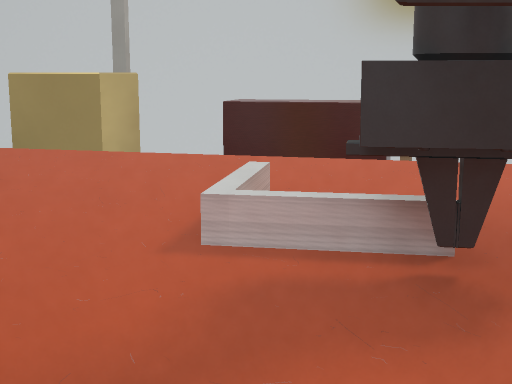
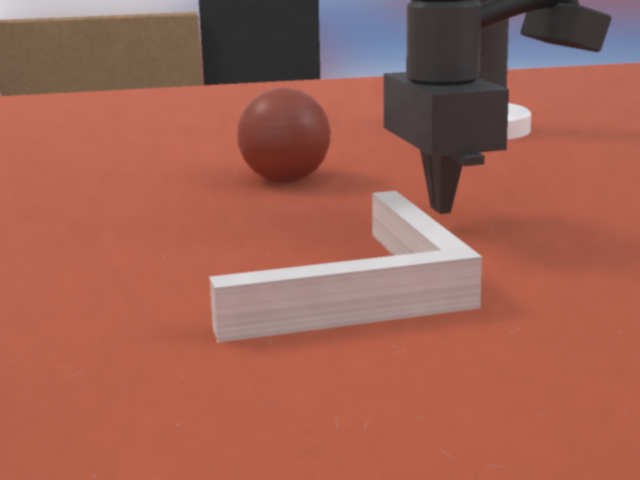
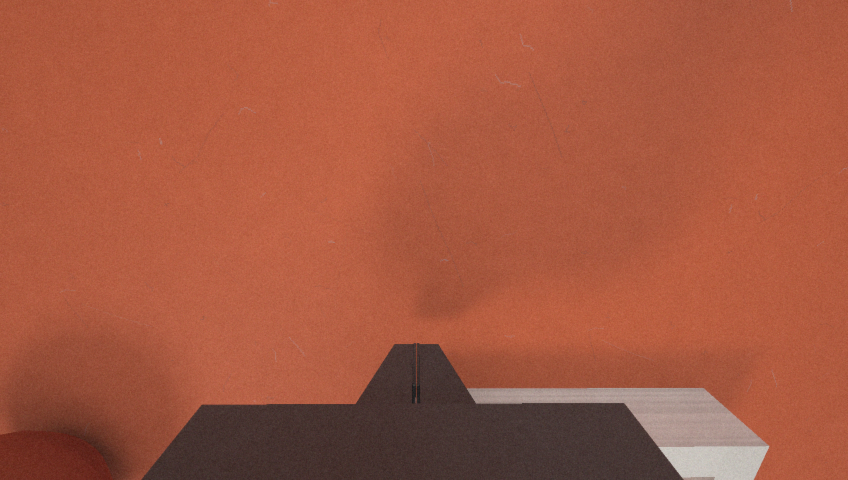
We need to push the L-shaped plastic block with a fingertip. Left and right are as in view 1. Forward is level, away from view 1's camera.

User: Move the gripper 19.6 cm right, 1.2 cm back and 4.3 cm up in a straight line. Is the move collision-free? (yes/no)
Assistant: yes
